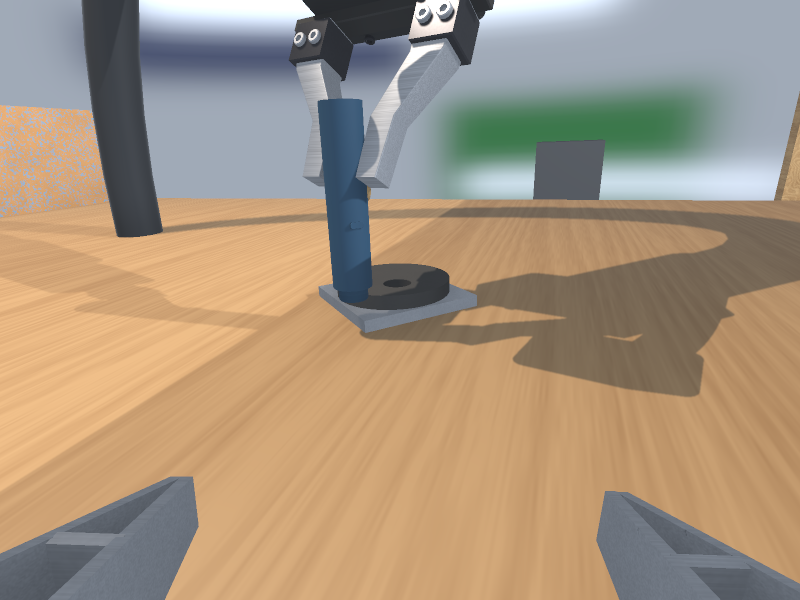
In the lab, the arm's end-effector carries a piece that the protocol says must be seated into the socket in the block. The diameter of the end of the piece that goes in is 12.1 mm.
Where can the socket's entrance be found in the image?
(397, 282)
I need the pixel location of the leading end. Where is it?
(353, 298)
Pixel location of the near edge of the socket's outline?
(398, 287)
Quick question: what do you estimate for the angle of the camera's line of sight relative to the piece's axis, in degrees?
71
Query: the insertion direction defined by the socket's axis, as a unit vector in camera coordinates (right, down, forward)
[0.04, 0.94, 0.33]
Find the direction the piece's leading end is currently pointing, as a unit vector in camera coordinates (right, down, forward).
[0.03, 0.94, 0.33]
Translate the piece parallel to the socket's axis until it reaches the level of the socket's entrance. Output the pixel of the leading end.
(354, 304)
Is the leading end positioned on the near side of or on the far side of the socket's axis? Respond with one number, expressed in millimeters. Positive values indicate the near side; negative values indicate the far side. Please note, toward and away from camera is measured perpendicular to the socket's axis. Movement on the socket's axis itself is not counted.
+27.1
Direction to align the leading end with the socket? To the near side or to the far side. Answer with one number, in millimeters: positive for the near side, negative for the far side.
-27.1
